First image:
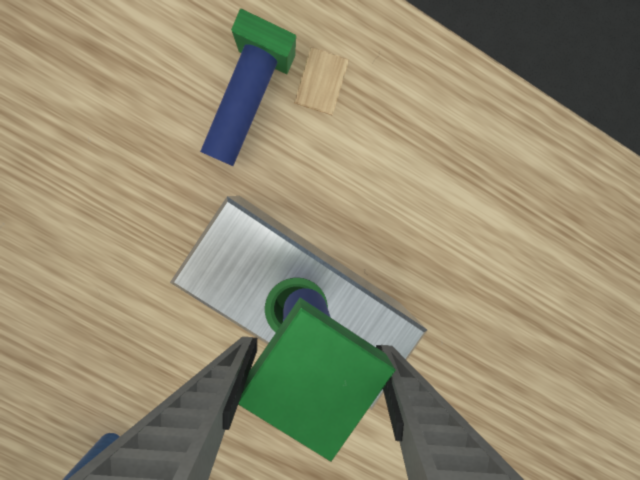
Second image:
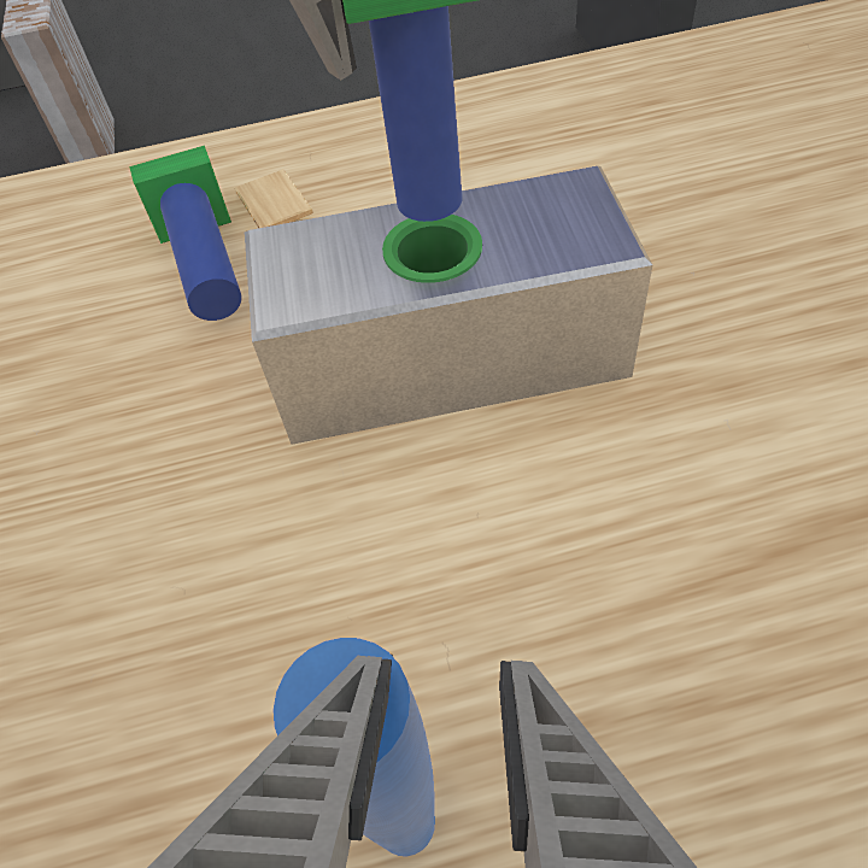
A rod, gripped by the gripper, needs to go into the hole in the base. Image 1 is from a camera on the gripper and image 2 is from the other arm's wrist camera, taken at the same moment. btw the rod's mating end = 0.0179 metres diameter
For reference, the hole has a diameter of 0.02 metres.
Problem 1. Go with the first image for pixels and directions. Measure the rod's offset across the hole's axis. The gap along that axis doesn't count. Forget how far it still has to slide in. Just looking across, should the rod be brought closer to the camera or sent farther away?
farther away
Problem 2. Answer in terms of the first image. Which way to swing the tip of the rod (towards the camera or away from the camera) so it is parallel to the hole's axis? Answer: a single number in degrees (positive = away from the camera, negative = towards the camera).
-1
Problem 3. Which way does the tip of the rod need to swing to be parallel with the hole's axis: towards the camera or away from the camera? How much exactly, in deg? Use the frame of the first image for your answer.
1° towards
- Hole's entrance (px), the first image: (296, 309)
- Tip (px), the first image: (305, 309)
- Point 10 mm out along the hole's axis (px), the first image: (296, 316)
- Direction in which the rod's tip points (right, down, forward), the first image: [-0.05, -0.08, 1.00]
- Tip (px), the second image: (429, 200)
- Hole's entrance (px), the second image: (432, 245)
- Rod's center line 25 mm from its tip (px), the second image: (419, 116)
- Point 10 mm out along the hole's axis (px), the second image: (429, 216)
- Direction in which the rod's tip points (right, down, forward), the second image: [0.09, 0.59, 0.80]
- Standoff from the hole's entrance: 11.6 mm
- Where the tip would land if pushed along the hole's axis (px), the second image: (432, 233)
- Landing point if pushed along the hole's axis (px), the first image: (304, 302)
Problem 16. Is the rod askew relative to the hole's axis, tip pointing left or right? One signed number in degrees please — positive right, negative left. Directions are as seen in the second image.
+1
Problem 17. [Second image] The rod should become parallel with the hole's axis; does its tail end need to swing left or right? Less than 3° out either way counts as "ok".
ok
